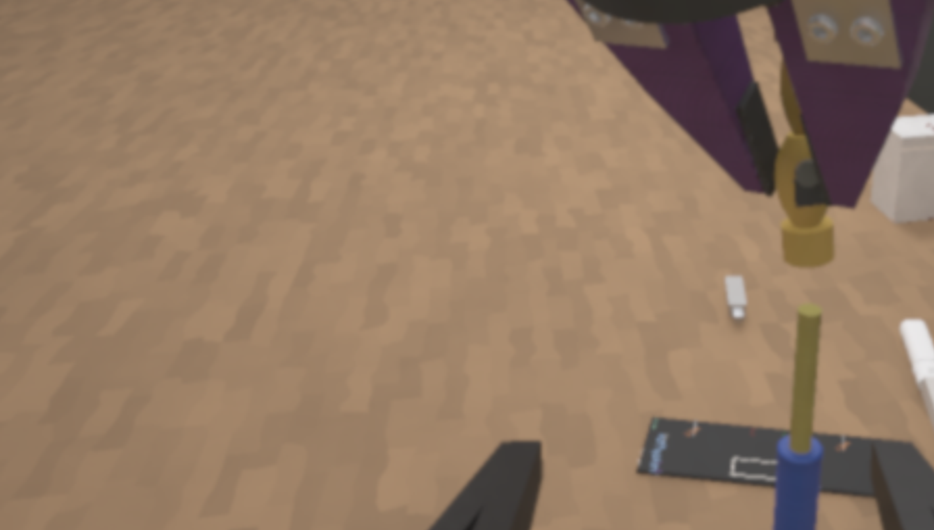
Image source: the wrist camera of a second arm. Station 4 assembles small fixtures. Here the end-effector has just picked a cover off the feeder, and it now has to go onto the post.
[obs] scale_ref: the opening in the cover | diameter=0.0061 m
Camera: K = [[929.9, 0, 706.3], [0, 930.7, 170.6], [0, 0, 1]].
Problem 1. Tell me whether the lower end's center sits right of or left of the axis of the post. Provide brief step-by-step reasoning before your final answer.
Lower end at [808, 257], post at [809, 309]
Gap along the axis ≈ 13.4 mm
Pushed straight on, it lands at [805, 308]
Its miss has a component of 4.4 px left
Scale that way ≈ 4.24 px/mm
Offset = 4.4 / 4.24 = 1.0 mm
So: Left
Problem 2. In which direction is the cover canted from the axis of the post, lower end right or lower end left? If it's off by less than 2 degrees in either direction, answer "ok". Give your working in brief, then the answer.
Lower end at [808, 257]
30 mm back along its center line: [801, 134]
If it were straight, that would be at [817, 136]
The difference has a component of 16.2 px left
At about 4.55 px/mm, that's 16.2 / 4.55 = 3.6 mm
Its rear end leans asin(3.6 / 30) = 7° that way, so its lower end points right
So: Right
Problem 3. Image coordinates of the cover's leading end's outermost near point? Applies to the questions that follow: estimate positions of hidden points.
[807, 268]
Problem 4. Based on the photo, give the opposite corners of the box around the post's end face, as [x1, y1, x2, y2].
[797, 303, 821, 316]
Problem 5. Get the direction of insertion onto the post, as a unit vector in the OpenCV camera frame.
[-0.02, 0.93, 0.38]
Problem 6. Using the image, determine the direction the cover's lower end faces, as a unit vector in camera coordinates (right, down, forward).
[0.09, 0.95, 0.31]
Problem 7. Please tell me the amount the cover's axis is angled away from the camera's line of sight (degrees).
66 degrees
